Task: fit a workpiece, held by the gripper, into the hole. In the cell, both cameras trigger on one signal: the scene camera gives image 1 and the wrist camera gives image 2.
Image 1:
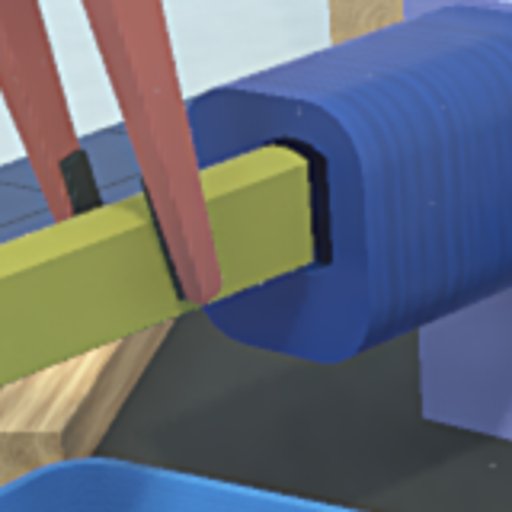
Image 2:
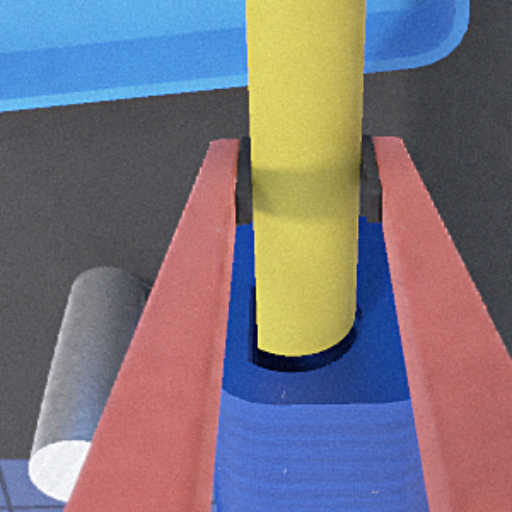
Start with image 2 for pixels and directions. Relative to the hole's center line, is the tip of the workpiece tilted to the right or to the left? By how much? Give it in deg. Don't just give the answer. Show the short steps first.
Tip at (294, 315)
50 mm back along its center line: (291, 58)
If it were straight, that would be at (289, 59)
The difference has a component of 2.0 px to the right
At about 7.19 px/mm, that's 2.0 / 7.19 = 0.3 mm
Its tail end leans asin(0.3 / 50) = 0° that way
Answer: 0°
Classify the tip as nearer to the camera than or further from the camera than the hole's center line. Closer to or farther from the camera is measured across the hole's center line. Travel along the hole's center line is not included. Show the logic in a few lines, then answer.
Image 2: tip at (294, 315), hole at (292, 320)
Image 1: tip at (288, 204), hole at (296, 206)
Let g be the gap along the axis, d the offset away from image 2's camera, and s the offset to the right in image 2
s ≈ 0.2 mm
In image 2 it looks 0.8 mm out along the axis: 0.71 g + 0.71 d = 0.8
In image 1 it looks -0.7 mm across the axis (down is positive): 0.92 d - 0.4 s = -0.7
Solving: g = 1.8 mm, d = -0.7 mm
Answer: Nearer
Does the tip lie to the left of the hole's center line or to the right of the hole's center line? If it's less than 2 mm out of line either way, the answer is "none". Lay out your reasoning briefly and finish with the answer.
Tip at (294, 315), hole at (292, 320)
Gap along the axis ≈ 1.8 mm
Pushed straight in, it lands at (294, 323)
Its miss has a component of 1.2 px to the right
Scale that way ≈ 6.01 px/mm
Offset = 1.2 / 6.01 = 0.2 mm
Answer: none
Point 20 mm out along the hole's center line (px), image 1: (212, 238)
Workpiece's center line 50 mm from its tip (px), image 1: (67, 289)
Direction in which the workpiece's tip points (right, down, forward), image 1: [0.75, -0.31, 0.59]
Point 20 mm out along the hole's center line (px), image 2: (291, 229)
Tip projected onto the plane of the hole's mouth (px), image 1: (295, 202)
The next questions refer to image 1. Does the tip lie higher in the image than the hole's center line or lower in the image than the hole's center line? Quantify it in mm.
Higher, 0.7 mm
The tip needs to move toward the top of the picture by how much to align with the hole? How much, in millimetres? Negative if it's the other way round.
-0.7
